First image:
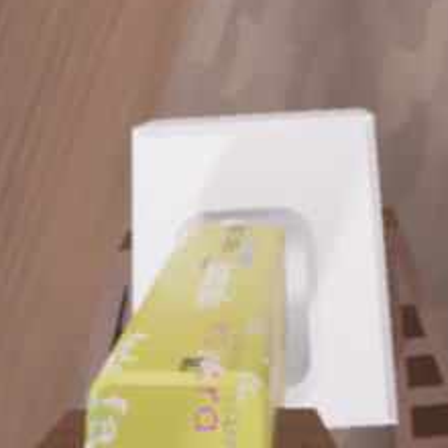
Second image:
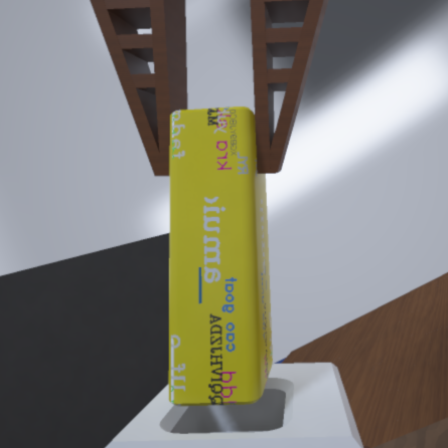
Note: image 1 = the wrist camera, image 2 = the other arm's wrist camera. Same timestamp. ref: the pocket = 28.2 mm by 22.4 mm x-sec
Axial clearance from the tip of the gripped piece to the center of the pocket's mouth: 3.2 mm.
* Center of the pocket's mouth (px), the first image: (246, 305)
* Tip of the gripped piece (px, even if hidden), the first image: (232, 300)
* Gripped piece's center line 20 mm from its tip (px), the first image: (220, 345)
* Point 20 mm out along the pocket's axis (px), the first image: (239, 342)
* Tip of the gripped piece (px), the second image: (226, 382)
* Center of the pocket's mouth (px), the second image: (234, 400)
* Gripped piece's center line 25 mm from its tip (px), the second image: (224, 271)
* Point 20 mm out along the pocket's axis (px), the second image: (235, 307)
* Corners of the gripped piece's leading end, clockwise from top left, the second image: (203, 366), (270, 364), (256, 404), (170, 406)
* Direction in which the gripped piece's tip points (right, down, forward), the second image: [0.05, 0.99, -0.16]
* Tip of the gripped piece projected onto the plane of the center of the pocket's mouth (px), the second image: (226, 398)
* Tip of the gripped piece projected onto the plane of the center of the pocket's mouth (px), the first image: (234, 295)
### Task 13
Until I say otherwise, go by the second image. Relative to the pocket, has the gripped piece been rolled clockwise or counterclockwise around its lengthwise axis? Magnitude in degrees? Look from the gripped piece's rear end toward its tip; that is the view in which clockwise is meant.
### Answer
3° clockwise
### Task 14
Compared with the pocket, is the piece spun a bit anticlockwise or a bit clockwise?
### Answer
clockwise
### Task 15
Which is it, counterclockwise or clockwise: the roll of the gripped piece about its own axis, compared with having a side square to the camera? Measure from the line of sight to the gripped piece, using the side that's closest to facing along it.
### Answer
Clockwise
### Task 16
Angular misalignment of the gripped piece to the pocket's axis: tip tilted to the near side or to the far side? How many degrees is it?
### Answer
3° to the far side
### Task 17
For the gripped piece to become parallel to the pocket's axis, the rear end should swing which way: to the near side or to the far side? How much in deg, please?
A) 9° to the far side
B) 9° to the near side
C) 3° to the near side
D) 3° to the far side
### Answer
D
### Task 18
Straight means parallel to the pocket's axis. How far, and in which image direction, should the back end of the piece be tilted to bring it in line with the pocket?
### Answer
2° to the right
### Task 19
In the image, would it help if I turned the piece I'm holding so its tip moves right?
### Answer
No
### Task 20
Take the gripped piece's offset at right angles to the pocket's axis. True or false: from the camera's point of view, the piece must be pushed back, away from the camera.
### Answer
False
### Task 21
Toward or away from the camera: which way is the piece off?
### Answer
Away from the camera
